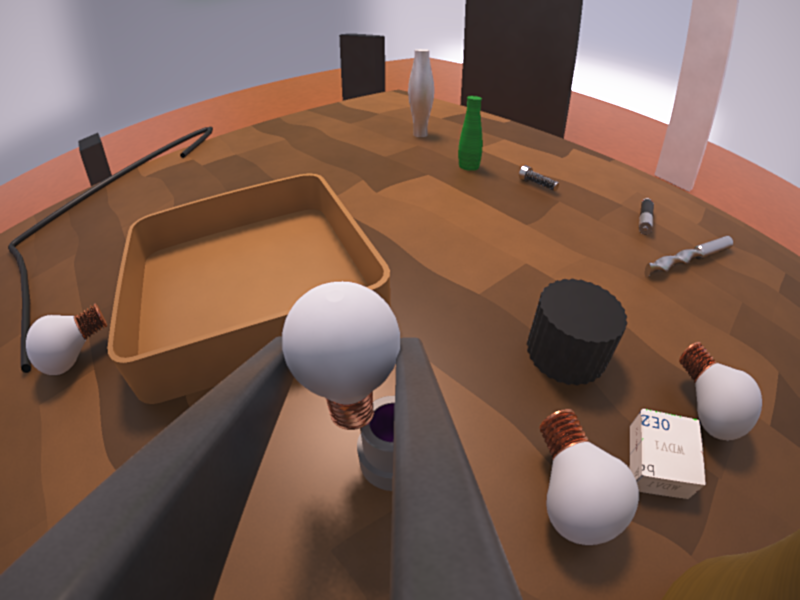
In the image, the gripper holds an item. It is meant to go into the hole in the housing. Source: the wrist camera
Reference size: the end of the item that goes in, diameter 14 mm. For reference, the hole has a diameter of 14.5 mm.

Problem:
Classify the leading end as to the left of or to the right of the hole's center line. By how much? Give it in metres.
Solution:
0.0122 m left
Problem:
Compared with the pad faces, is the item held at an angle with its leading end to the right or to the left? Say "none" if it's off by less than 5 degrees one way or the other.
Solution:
none
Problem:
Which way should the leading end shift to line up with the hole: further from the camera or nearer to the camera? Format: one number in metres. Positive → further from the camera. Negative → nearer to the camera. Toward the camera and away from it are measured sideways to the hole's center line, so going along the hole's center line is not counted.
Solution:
-0.0041
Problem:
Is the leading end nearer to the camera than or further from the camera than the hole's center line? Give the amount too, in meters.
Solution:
0.0041 m further
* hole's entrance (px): (393,422)
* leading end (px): (351,412)
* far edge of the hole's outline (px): (390,402)
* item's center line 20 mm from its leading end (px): (345,370)
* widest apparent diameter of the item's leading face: 44 px
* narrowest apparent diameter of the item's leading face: 35 px
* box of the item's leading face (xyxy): [330, 394, 373, 430]
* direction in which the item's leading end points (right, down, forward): [0.00, 0.76, 0.65]
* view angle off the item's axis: 35 degrees
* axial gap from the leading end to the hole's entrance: 0.0012 m
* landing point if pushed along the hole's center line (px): (352,414)
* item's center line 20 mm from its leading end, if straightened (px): (345,371)
